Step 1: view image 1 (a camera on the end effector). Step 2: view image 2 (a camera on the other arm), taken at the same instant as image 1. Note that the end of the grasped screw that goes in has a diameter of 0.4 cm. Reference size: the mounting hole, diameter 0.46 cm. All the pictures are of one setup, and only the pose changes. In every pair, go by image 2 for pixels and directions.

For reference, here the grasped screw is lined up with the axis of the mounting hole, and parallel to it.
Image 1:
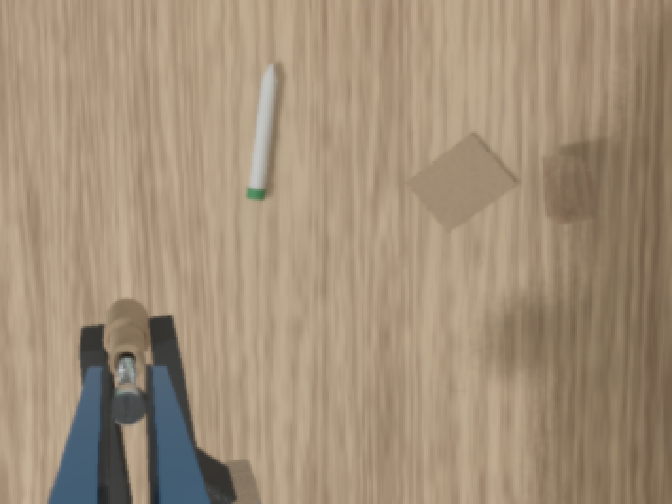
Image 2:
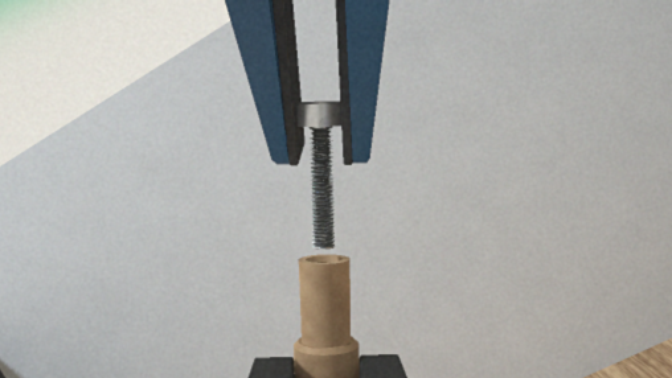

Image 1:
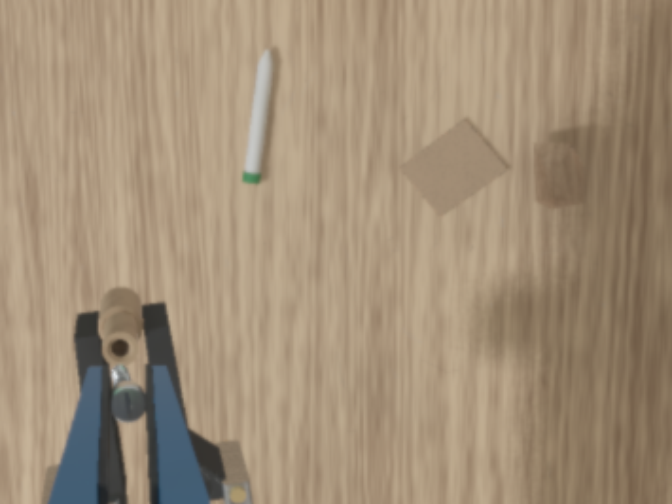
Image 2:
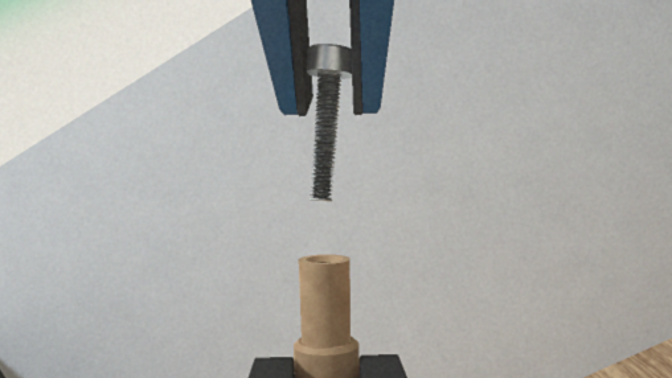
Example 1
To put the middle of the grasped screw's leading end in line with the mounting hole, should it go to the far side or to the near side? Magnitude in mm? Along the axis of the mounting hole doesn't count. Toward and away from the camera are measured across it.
2 mm to the far side
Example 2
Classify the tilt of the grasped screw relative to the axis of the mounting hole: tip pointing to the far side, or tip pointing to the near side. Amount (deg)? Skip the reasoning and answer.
7° to the near side
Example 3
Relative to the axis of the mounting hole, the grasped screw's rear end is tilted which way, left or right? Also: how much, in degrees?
6° right
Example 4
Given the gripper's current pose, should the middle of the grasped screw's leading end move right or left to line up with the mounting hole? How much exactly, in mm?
0 mm
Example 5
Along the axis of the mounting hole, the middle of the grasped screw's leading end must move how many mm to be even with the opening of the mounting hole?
10 mm

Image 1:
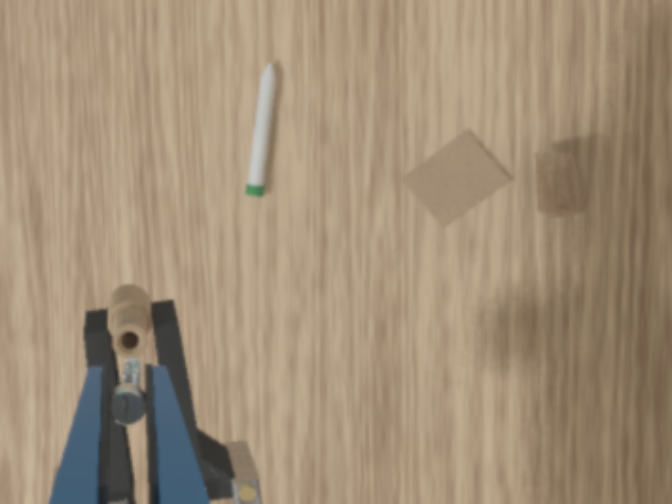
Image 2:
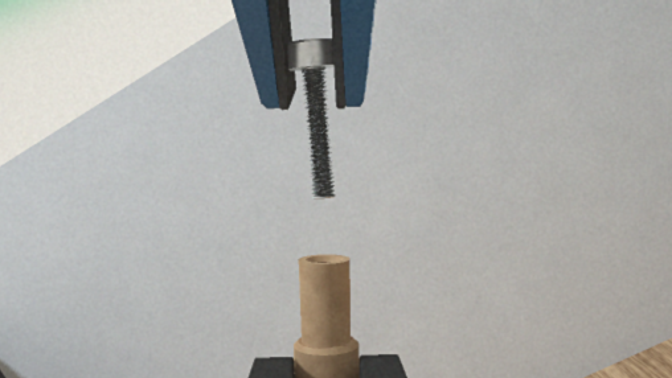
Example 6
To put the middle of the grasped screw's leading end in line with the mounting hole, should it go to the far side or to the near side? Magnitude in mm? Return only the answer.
2 mm to the far side
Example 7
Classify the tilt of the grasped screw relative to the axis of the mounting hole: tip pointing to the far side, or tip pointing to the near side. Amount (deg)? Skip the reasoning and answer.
1° to the near side
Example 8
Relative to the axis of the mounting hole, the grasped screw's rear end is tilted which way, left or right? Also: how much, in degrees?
3° left
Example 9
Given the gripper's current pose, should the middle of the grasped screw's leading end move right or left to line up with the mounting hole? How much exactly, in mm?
0 mm
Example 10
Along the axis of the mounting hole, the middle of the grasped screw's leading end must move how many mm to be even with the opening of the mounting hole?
10 mm

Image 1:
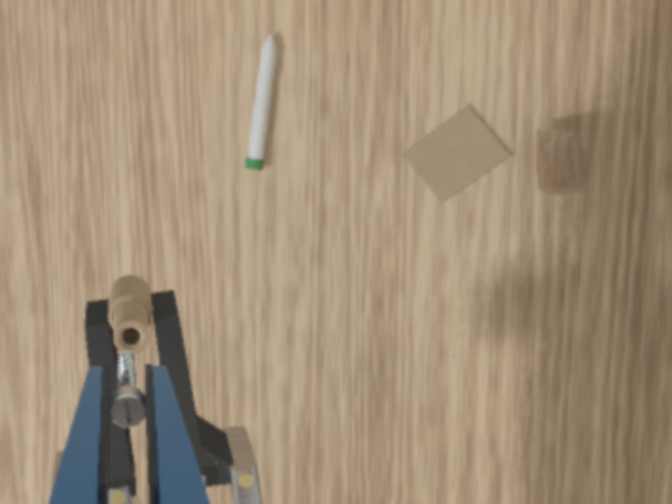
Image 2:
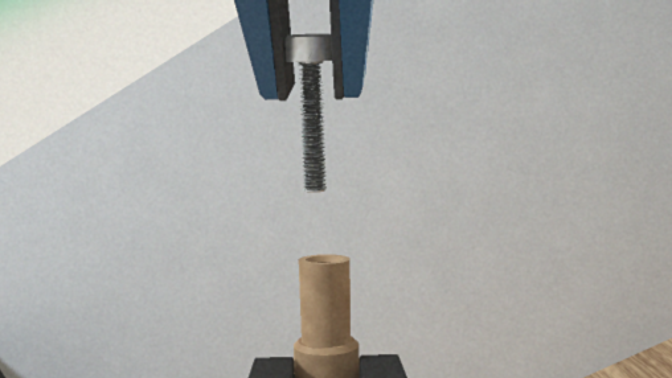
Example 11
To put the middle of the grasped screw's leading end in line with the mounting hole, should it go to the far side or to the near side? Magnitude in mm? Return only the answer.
0 mm
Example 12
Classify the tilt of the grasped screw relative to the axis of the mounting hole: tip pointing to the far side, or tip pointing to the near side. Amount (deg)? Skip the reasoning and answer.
4° to the far side
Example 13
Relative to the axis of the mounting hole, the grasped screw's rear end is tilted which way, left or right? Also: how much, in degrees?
0°
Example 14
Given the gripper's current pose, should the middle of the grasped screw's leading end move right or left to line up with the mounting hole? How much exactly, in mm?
1 mm right
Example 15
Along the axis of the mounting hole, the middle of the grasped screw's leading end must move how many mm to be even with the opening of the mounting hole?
11 mm

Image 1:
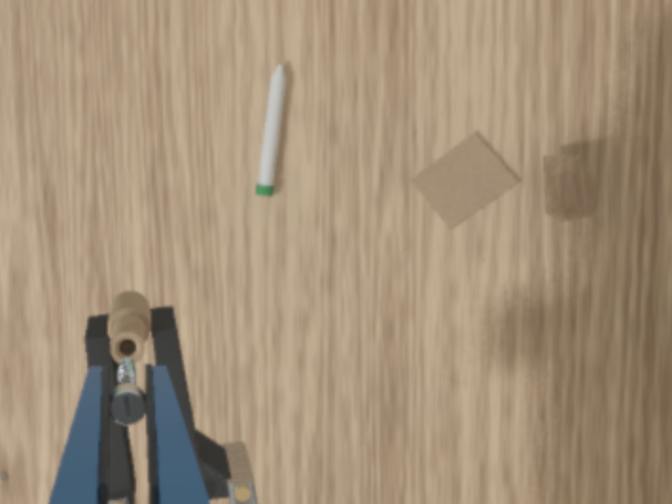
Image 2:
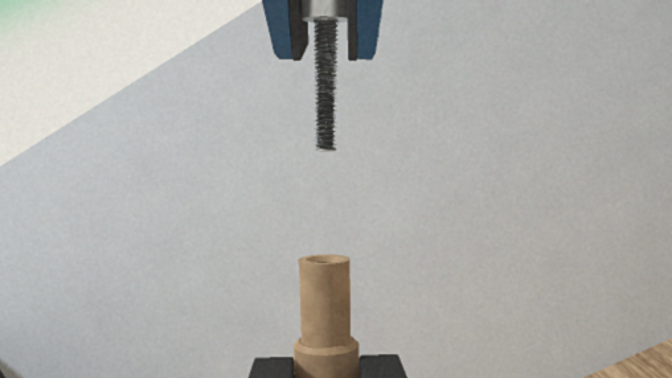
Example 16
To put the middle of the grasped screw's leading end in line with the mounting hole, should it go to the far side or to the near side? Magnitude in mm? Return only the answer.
2 mm to the near side
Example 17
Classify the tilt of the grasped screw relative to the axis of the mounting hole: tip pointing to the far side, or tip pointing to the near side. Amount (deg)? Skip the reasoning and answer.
0°
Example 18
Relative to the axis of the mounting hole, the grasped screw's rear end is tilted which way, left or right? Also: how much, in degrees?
2° right
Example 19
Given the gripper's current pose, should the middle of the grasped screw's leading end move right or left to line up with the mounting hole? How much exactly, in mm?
1 mm left
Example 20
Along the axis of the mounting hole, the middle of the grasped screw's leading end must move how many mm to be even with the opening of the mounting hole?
18 mm
